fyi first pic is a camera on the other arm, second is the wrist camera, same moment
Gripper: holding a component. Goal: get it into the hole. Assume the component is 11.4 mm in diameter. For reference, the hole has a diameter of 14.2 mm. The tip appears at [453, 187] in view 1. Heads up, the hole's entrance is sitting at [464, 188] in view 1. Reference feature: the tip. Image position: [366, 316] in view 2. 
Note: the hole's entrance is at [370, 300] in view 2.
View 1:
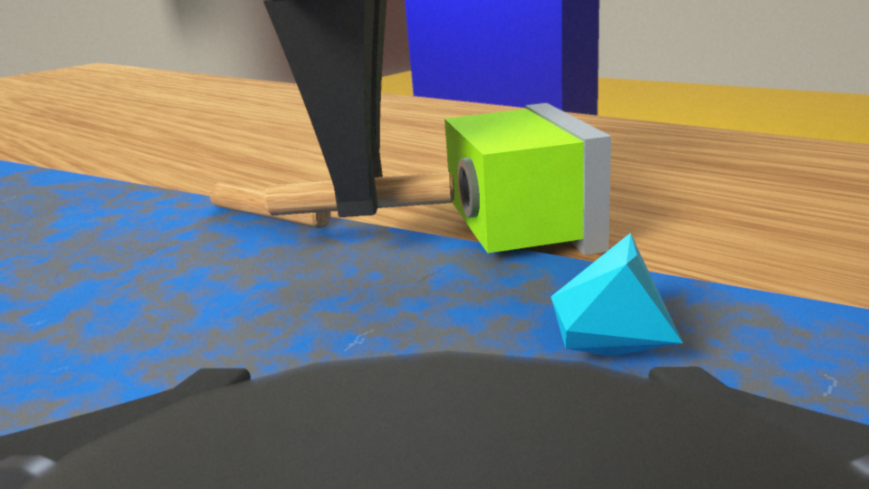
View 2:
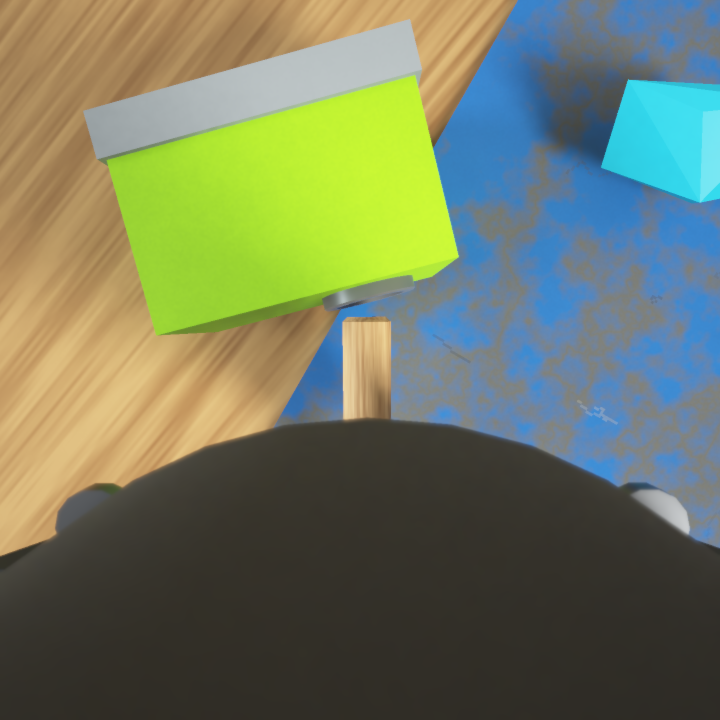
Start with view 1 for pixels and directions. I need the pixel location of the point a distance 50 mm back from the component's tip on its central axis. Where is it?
[319, 197]
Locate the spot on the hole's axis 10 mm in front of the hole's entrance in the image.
[437, 191]
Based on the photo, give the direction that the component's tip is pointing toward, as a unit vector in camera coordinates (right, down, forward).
[0.99, -0.07, -0.08]
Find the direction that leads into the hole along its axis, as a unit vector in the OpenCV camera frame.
[0.98, -0.14, 0.15]
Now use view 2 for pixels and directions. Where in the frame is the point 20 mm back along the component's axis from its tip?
[367, 400]
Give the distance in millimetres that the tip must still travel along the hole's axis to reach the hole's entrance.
3.6 mm
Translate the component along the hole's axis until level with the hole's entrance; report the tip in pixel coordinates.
[362, 302]
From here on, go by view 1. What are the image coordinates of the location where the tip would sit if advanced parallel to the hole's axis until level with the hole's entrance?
[462, 186]
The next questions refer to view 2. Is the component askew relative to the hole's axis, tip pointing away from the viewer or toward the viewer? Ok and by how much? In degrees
Toward, 1°
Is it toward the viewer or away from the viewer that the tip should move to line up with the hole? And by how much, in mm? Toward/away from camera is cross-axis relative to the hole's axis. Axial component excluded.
Away, 0.4 mm
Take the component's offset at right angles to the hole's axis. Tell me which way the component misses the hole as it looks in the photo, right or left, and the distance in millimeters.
Left, 1.8 millimeters
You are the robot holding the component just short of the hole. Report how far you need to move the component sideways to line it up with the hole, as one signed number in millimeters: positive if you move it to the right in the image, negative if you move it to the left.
+1.8 mm
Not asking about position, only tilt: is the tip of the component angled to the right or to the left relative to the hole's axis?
Right
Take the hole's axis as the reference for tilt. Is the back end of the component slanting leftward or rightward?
It slants leftward.
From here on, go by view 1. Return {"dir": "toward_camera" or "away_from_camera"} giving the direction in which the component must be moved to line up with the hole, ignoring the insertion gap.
{"dir": "toward_camera"}
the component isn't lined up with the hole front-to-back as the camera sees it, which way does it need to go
forward, toward the camera
